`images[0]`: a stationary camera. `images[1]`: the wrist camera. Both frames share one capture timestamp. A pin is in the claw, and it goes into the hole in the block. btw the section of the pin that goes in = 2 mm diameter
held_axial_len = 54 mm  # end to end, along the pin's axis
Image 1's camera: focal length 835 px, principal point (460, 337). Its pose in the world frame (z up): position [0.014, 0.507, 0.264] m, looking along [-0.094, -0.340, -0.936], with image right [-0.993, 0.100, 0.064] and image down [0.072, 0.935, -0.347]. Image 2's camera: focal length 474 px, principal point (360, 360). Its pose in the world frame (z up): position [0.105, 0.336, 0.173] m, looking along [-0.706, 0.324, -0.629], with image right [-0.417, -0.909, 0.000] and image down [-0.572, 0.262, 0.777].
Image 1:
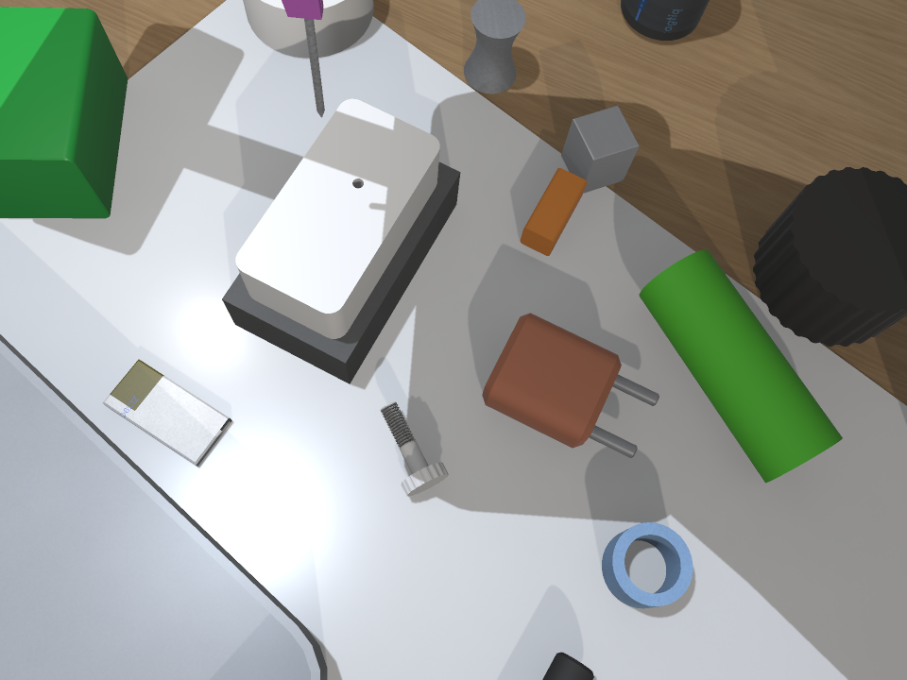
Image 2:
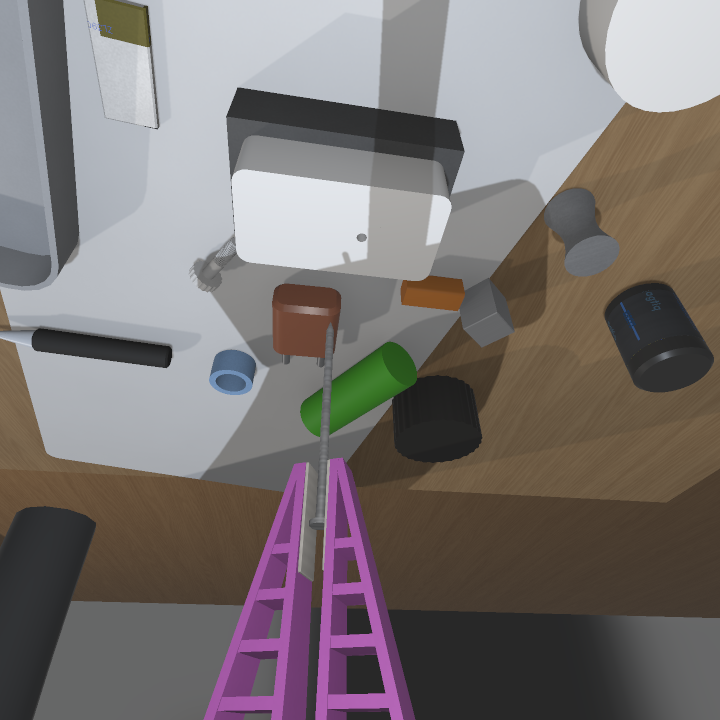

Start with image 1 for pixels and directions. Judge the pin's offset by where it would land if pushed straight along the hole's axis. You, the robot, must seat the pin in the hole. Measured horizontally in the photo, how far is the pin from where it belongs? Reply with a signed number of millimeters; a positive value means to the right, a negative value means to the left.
-7.6 mm
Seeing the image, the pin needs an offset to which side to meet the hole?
The right
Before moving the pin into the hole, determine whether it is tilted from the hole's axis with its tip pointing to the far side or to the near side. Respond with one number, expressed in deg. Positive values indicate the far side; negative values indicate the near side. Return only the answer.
0
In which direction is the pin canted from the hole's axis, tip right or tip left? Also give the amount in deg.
Left, 1°
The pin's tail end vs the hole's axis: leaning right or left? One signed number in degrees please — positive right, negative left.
1
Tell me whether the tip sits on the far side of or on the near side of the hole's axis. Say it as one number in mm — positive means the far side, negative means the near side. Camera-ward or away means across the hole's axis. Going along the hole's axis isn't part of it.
-5.5
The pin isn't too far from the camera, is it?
No, it isn't.
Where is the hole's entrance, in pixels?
(358, 183)
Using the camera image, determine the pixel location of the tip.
(321, 117)
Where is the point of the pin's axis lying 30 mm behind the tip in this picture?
(311, 35)
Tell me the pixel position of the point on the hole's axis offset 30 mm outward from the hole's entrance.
(352, 125)
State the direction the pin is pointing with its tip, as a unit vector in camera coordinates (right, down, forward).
[-0.08, 0.34, 0.94]
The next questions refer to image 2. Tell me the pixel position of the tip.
(330, 322)
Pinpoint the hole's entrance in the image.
(361, 237)
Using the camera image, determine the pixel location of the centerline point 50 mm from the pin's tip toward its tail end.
(321, 505)
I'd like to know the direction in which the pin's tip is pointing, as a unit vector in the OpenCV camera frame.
[0.00, -0.79, 0.62]
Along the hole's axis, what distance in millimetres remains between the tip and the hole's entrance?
42.6 mm
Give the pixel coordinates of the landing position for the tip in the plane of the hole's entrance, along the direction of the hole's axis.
(335, 227)
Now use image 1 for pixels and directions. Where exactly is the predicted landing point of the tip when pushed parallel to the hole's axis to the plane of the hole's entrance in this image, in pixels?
(334, 202)
